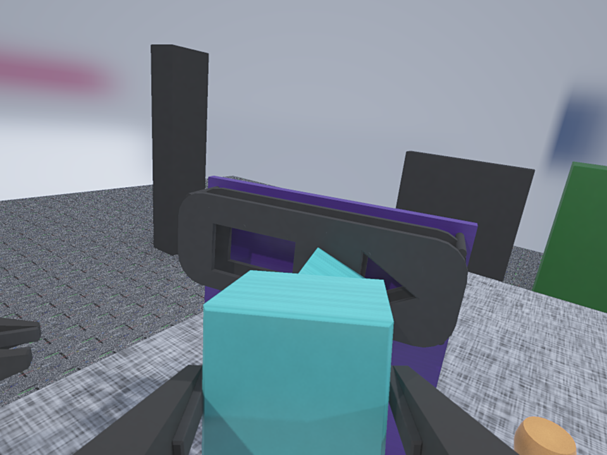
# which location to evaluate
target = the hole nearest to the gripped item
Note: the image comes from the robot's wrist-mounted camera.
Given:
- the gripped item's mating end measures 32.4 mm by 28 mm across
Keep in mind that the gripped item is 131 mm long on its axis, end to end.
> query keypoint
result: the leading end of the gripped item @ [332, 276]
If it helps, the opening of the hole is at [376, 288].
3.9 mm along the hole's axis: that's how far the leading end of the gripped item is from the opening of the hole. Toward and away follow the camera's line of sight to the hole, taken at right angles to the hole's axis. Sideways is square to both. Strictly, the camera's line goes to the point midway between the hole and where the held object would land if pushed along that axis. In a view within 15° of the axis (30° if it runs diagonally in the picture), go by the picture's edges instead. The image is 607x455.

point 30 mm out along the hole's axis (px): [366, 312]
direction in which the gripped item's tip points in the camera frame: [0.15, -0.10, 0.98]
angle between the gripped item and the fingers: 13°
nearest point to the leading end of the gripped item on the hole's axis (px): [375, 291]
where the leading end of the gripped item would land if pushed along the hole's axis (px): [334, 274]
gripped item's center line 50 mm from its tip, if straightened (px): [302, 316]

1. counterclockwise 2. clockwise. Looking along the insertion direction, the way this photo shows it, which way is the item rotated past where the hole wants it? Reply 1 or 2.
1

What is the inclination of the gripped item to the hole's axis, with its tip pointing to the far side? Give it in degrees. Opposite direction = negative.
13

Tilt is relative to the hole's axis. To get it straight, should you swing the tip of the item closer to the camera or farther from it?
closer

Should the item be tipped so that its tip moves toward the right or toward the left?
Its tip should move toward the right.

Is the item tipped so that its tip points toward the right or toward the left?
Its tip points toward the left.

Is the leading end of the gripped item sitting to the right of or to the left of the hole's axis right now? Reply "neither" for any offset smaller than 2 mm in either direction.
left
